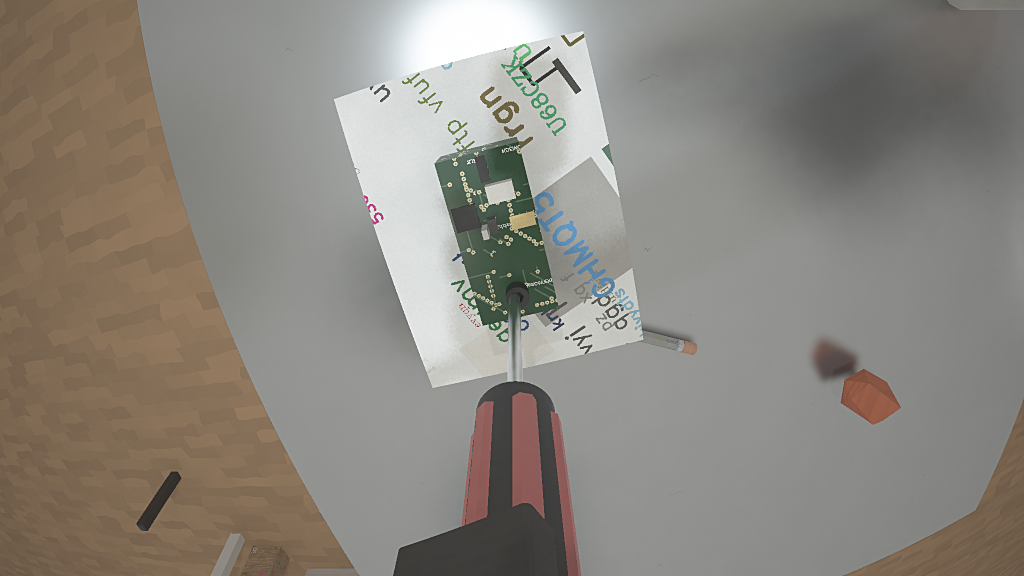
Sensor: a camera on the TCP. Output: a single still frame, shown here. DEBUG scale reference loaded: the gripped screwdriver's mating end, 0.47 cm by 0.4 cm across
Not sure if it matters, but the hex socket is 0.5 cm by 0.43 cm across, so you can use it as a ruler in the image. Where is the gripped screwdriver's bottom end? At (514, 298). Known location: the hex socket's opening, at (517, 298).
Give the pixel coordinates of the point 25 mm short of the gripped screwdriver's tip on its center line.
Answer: (514, 324)
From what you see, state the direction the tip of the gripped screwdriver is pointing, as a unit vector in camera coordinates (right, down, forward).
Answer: [0.00, -0.36, 0.93]
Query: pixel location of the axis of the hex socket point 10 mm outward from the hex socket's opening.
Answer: (518, 308)
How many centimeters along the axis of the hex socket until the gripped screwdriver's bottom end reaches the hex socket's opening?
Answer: 0.1 cm
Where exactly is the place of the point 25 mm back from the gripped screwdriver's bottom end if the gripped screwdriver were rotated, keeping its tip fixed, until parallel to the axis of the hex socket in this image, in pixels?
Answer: (516, 325)
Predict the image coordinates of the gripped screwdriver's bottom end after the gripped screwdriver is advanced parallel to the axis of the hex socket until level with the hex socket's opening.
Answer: (514, 297)
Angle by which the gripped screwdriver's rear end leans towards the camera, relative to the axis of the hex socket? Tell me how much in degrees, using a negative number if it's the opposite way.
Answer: +1
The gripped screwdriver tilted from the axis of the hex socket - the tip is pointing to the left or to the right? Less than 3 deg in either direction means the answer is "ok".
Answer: ok
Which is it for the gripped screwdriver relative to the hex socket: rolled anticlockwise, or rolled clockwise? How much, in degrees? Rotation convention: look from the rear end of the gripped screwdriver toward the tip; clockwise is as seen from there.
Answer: 4 deg clockwise
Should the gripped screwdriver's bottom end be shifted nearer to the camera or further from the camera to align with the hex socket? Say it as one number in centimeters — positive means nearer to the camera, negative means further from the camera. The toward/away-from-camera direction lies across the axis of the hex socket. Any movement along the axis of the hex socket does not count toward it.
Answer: 0.0
